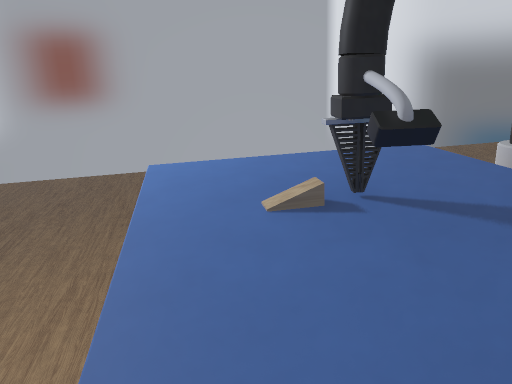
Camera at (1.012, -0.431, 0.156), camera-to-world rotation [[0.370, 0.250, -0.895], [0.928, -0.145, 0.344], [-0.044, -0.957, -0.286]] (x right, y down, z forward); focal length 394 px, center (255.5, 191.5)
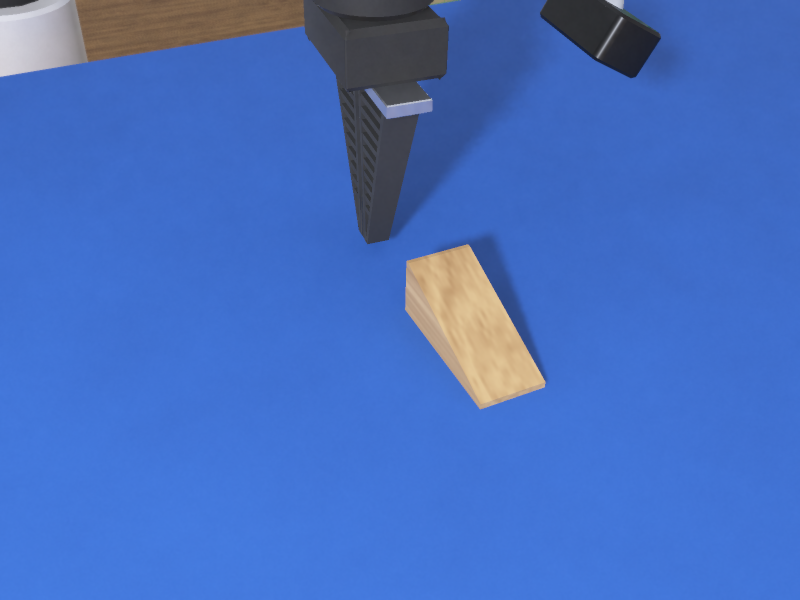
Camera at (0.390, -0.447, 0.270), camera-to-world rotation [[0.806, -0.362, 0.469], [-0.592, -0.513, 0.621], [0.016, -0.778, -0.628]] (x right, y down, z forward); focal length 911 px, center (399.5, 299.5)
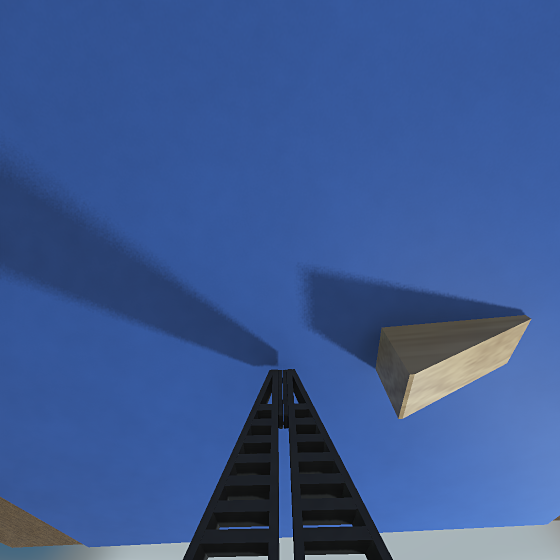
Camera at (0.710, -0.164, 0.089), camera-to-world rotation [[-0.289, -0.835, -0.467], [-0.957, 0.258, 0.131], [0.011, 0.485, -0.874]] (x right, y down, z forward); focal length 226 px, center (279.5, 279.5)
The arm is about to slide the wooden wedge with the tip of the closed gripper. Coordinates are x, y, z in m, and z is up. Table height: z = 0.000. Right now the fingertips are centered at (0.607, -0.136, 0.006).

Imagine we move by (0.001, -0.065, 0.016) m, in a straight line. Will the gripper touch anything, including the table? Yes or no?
Yes

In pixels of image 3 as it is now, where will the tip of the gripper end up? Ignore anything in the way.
(421, 376)

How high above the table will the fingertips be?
0.022 m

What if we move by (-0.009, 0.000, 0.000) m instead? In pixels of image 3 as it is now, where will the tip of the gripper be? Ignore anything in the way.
(286, 386)

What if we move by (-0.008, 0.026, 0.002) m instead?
(243, 396)

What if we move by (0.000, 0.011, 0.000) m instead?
(263, 380)

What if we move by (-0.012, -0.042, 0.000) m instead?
(362, 375)

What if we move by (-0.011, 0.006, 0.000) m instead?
(278, 391)
